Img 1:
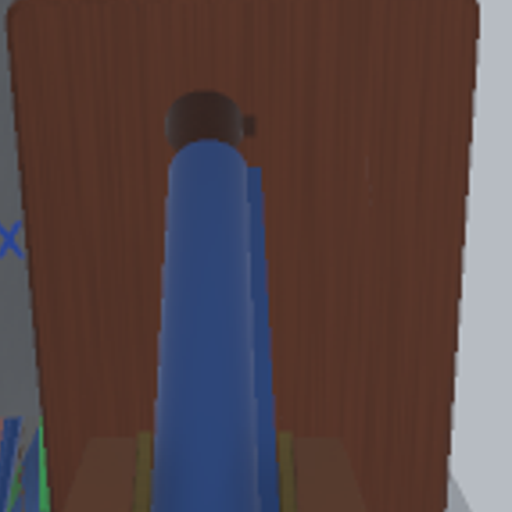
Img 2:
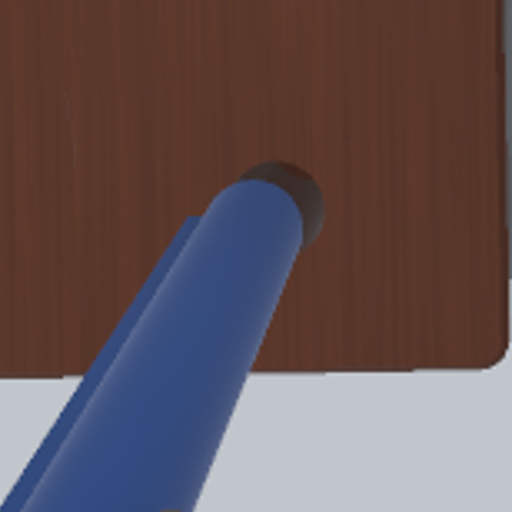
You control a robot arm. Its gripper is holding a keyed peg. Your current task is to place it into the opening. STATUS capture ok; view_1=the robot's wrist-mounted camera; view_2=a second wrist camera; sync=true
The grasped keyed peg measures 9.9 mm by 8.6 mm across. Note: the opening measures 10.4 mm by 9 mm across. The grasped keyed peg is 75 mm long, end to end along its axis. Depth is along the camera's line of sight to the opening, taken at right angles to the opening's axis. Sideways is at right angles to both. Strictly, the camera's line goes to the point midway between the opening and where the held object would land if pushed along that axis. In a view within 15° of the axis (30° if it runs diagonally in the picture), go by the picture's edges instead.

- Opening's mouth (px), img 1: [204, 126]
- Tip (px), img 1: [208, 175]
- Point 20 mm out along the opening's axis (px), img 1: [203, 211]
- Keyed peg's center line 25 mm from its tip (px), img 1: [207, 296]
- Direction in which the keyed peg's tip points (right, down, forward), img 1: [0.00, -0.52, 0.86]
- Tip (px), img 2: [253, 229]
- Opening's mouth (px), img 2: [275, 210]
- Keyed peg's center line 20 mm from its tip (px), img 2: [206, 322]
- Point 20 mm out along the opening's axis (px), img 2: [236, 292]
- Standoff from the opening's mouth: 9.4 mm
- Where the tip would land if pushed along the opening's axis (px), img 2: [270, 195]
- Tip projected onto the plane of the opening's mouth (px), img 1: [208, 137]
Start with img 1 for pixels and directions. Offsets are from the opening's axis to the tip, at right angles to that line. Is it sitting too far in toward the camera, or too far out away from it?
Too far out away from it
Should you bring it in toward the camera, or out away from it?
In toward the camera
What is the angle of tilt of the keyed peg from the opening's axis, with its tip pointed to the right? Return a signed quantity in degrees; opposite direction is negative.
0
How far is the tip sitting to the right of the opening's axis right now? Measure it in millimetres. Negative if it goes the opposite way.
0.5
